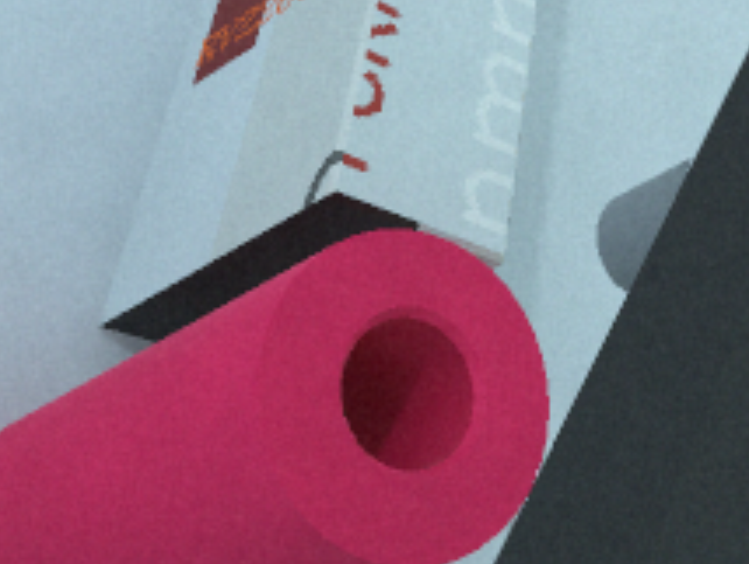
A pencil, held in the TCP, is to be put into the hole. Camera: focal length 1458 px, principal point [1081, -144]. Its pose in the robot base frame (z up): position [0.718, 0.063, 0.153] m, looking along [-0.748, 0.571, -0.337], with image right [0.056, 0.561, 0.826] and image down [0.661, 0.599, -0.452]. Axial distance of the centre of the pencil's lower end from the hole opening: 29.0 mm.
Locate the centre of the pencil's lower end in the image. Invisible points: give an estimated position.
[632, 248]

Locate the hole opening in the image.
[416, 389]

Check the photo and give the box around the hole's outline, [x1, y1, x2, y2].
[347, 315, 479, 468]

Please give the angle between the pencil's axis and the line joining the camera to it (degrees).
42.4 degrees

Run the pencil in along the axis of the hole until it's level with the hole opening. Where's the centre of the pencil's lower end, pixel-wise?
[376, 377]

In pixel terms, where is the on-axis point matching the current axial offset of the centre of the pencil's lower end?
[670, 265]

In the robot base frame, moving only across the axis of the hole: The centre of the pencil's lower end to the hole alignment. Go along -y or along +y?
+y

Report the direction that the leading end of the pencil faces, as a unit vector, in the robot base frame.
[-0.08, 0.07, -0.99]

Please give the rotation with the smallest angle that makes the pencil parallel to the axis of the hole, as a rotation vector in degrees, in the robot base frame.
[-4, -5, 0]

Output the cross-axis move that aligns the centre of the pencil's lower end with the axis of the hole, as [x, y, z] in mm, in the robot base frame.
[-0.5, 3.7, 0.0]

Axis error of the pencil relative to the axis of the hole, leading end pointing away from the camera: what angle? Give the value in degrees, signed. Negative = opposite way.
6.3

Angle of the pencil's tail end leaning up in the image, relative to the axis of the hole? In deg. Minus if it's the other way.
-0.1

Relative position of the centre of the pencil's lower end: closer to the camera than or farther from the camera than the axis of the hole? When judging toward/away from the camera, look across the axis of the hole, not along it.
closer

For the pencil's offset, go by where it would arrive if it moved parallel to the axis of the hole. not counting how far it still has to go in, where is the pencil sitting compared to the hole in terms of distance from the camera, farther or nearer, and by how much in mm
nearer, 3 mm
